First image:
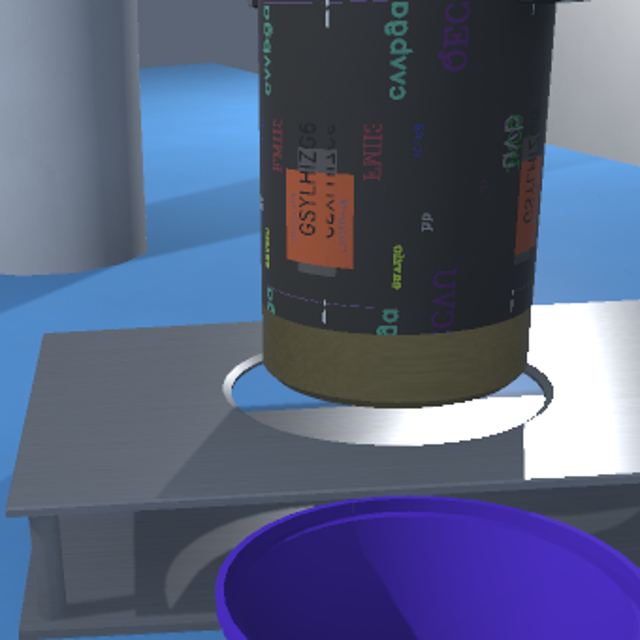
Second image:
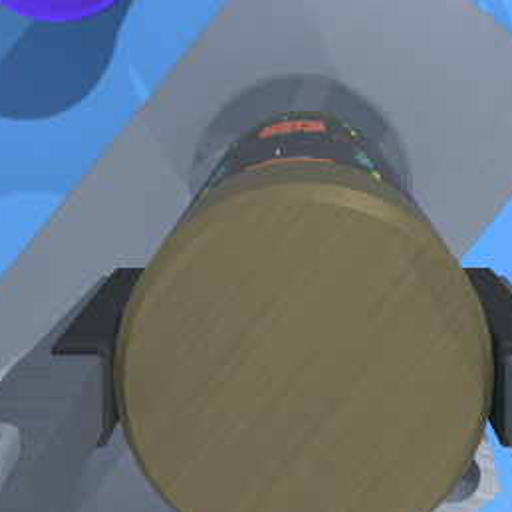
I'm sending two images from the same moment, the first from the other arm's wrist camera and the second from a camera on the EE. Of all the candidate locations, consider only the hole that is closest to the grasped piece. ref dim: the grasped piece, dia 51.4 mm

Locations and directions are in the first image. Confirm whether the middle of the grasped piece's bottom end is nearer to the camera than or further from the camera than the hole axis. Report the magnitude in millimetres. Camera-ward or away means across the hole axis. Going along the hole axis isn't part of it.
Further, 3.9 mm

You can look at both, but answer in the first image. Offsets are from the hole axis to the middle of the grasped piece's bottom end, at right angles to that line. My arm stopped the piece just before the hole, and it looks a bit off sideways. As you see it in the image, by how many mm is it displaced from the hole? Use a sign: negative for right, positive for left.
-1.4 mm

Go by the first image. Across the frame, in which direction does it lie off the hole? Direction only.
right

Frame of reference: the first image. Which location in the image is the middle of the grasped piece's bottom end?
(391, 366)

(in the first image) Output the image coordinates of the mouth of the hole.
(384, 383)

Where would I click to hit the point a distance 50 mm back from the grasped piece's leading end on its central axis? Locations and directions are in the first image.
(399, 108)

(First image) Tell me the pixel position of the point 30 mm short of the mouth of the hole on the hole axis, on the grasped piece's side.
(388, 232)

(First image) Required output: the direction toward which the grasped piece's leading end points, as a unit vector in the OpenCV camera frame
[0.05, 0.92, 0.39]

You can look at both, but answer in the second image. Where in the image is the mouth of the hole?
(298, 186)

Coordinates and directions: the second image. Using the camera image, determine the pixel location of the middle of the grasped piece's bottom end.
(303, 202)

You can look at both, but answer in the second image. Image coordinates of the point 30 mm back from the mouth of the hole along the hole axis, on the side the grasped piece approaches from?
(297, 214)

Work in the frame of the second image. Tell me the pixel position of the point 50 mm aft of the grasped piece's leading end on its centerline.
(303, 262)

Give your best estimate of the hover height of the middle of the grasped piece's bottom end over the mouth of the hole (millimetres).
2.2 mm

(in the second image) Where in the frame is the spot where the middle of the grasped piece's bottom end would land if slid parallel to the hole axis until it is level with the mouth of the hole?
(303, 200)

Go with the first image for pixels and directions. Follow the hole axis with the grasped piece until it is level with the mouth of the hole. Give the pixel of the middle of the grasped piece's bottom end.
(391, 376)
